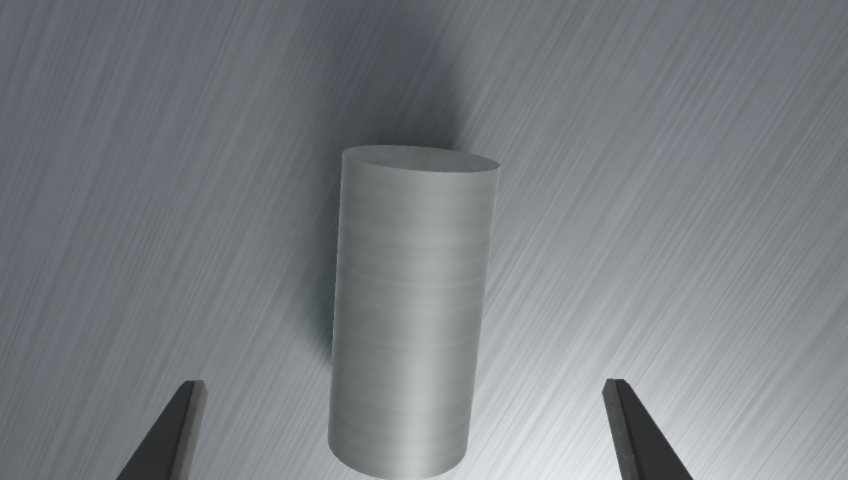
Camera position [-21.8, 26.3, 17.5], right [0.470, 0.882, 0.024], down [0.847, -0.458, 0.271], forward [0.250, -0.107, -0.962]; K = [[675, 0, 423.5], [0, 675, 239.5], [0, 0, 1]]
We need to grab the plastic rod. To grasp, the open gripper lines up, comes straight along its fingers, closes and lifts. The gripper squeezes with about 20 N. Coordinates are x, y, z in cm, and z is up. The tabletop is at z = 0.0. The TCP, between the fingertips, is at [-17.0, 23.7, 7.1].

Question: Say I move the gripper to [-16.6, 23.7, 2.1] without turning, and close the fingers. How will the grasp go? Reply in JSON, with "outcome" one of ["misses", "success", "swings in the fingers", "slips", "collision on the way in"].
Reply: {"outcome": "success"}
